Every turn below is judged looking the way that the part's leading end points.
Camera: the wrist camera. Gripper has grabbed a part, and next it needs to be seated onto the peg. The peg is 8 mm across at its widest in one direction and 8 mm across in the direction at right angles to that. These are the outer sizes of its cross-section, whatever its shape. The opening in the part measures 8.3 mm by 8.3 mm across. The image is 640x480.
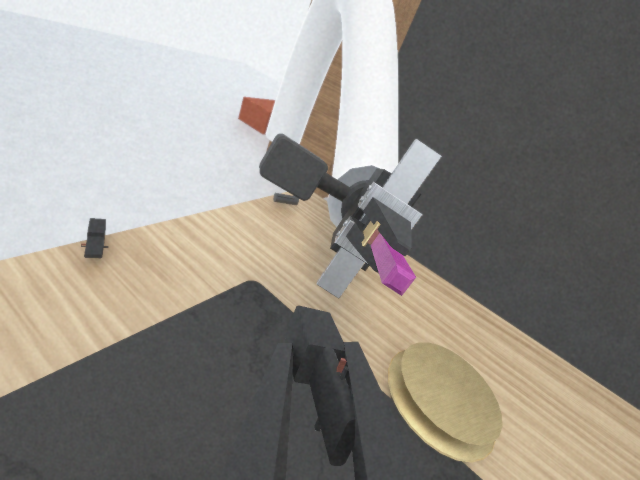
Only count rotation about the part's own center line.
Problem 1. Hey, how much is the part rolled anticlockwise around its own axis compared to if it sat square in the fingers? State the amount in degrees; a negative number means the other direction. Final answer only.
-22
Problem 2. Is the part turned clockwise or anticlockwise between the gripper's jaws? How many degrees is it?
22 deg clockwise
